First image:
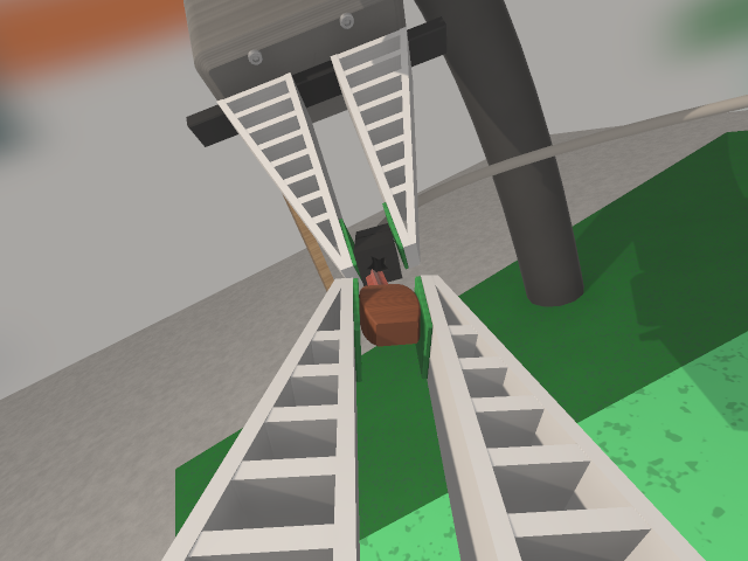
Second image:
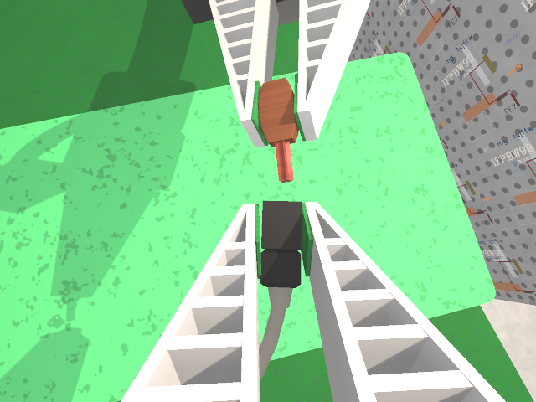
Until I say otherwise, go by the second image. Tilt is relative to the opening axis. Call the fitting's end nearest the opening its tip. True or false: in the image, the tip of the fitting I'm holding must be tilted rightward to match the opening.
False
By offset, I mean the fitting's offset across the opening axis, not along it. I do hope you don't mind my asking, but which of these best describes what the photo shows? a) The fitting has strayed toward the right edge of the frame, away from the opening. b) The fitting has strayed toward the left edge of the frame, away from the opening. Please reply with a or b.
a
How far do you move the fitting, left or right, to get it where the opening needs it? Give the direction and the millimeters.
1.2 mm left
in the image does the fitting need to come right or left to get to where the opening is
left
